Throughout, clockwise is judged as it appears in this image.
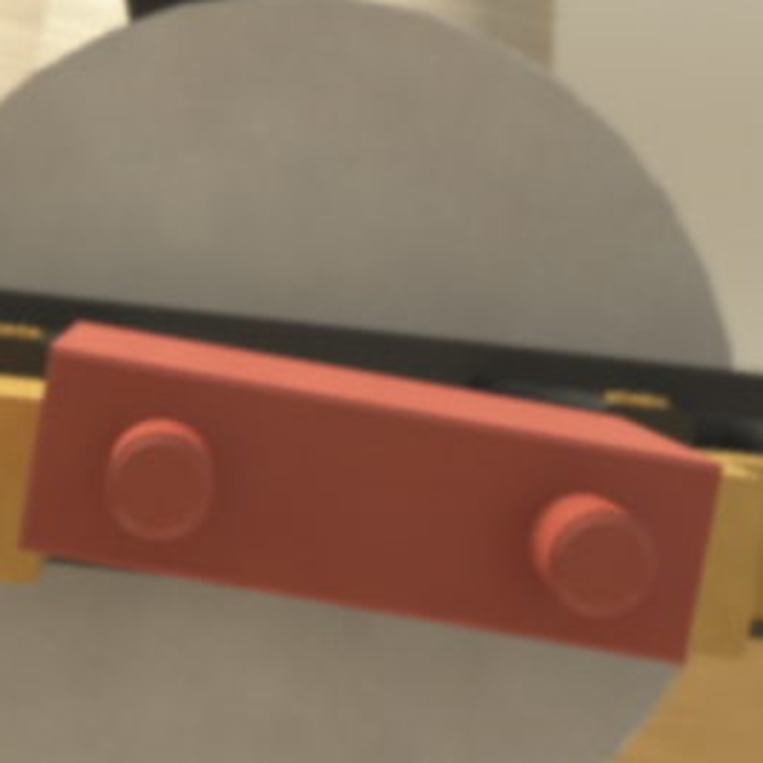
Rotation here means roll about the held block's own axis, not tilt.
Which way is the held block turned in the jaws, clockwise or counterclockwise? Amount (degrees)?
4° clockwise
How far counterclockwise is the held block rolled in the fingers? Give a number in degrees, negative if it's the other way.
-4
